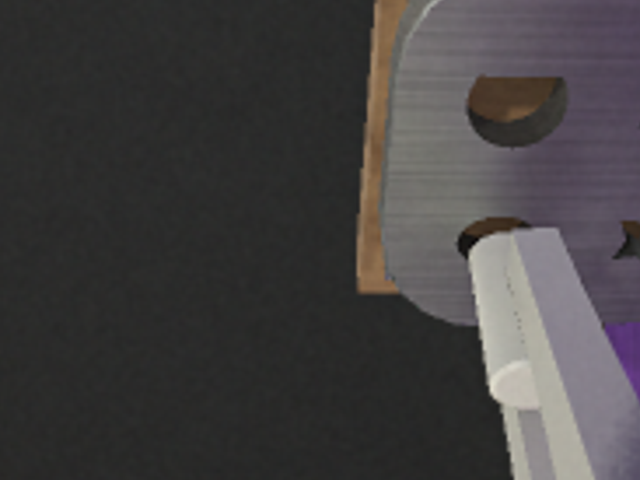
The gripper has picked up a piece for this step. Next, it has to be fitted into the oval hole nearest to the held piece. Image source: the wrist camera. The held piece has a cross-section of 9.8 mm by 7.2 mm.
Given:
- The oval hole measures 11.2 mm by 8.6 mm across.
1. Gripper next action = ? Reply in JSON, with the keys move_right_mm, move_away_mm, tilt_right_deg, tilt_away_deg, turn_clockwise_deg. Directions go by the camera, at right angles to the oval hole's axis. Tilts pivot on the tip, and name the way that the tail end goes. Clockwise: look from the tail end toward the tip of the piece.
{"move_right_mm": -0.5, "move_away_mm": -0.9, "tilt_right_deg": 1, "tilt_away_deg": 8, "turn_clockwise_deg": 3}
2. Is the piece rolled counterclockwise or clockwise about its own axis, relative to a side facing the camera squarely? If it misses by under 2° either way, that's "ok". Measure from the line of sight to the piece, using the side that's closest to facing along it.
clockwise
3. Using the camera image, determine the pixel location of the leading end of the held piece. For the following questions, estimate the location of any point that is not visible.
[504, 253]
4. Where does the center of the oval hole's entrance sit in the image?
[497, 242]
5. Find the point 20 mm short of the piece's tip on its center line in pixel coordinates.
[522, 333]
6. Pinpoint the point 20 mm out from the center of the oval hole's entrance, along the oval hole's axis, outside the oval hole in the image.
[522, 336]
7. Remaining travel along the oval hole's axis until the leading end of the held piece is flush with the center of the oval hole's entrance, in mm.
1.8 mm
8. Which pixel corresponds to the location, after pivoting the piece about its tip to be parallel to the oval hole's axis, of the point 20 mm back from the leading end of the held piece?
[531, 350]
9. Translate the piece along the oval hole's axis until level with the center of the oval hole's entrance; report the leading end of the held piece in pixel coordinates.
[502, 246]
